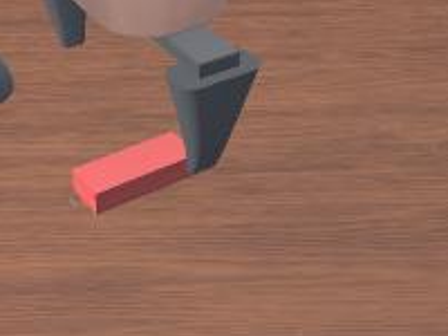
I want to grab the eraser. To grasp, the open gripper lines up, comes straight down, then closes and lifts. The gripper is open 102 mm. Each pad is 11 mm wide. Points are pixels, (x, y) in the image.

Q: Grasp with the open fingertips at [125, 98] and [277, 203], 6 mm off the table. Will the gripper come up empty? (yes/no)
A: yes
